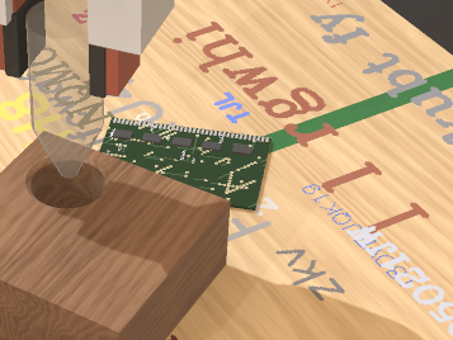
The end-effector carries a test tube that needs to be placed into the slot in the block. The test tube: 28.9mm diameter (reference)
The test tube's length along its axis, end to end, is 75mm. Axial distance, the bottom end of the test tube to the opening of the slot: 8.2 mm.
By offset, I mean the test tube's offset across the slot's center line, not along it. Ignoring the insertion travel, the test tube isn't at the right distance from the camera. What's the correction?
Move it farther from the camera.
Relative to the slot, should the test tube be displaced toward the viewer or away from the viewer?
Away from the viewer
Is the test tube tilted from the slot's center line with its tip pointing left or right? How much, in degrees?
0.2 degrees left
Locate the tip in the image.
[69, 172]
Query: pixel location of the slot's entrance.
[67, 180]
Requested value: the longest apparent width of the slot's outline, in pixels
75
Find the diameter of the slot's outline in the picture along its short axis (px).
48
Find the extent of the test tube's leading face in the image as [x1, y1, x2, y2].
[60, 167, 77, 178]
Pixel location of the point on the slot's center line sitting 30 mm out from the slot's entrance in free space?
[65, 123]
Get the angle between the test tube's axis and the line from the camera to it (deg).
50.7
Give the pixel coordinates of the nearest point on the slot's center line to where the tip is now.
[67, 165]
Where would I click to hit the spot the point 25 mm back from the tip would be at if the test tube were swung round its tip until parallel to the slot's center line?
[67, 124]
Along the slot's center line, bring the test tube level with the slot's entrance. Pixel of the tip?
[69, 187]
